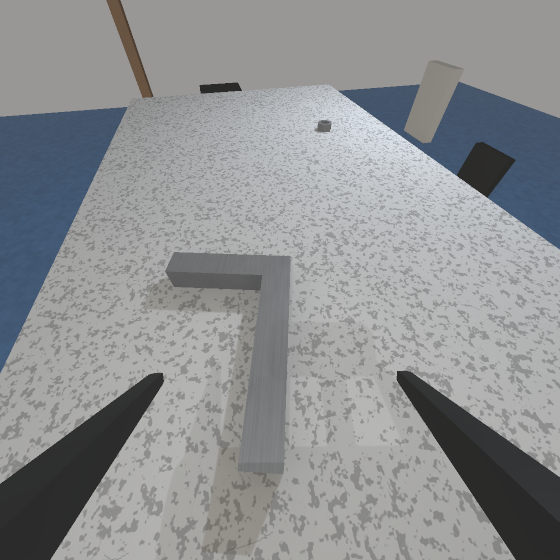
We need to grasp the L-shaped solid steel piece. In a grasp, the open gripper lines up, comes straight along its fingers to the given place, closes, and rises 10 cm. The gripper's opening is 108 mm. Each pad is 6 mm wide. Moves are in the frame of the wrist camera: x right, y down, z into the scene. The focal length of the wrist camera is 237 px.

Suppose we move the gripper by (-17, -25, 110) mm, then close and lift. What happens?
It's held firmly, and lifts cleanly.
